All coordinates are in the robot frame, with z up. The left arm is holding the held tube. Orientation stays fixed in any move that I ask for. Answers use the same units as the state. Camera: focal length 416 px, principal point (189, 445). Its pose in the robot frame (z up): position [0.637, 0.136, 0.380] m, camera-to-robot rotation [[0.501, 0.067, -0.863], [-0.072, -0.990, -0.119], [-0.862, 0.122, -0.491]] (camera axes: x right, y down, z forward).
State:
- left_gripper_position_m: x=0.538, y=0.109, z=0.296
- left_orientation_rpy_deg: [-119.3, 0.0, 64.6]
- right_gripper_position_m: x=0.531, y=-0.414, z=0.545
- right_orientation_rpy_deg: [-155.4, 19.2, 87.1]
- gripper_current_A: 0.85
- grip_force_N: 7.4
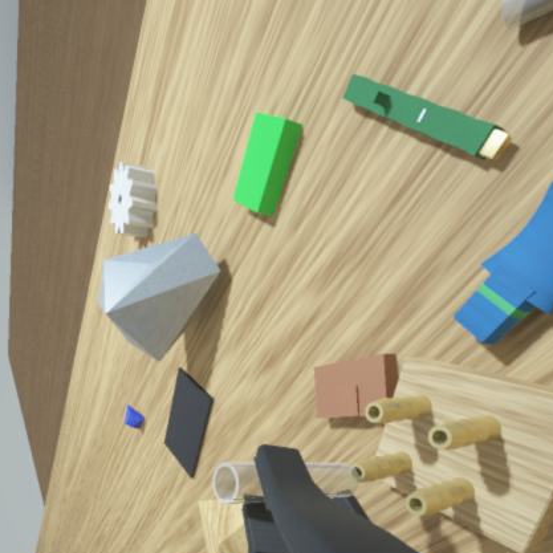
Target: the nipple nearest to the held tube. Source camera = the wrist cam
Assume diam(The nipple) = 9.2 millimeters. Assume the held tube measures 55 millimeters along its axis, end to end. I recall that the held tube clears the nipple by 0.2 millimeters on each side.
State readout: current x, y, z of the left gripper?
x=0.538, y=0.109, z=0.296

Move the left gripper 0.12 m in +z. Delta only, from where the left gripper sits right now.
x=0.000, y=0.000, z=0.120
